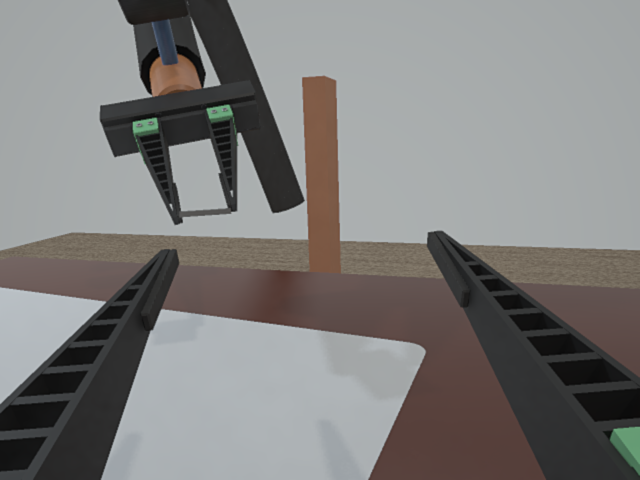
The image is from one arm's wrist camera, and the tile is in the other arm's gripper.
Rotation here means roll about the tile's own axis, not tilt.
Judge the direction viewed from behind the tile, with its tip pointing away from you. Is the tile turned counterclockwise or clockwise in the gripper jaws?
counterclockwise

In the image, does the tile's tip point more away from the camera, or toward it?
toward
